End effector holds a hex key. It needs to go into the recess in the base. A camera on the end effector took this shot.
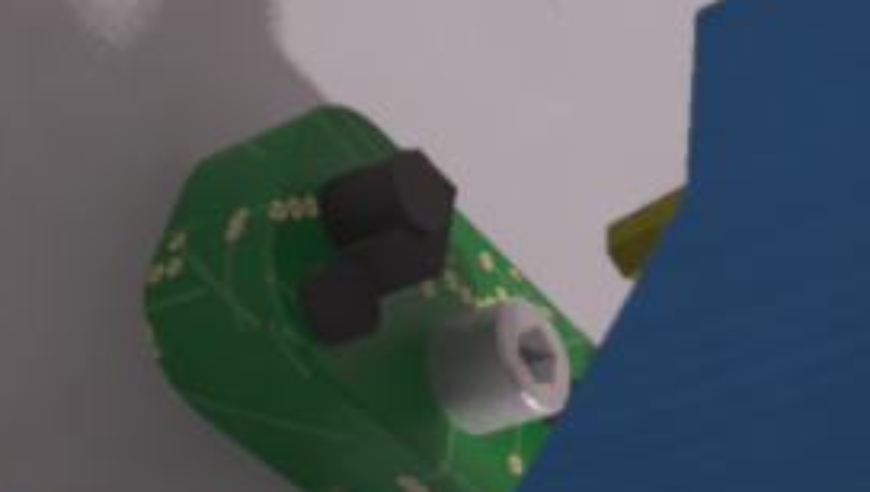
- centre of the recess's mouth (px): [537, 353]
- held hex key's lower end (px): [621, 256]
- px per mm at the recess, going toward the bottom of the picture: 10.6
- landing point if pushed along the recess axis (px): [514, 295]
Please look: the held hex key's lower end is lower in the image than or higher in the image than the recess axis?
higher
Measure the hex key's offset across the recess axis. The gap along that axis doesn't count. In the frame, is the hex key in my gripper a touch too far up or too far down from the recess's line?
up
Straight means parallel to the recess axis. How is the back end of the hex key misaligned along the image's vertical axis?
Tilted up
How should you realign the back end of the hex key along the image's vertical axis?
Tilt it down
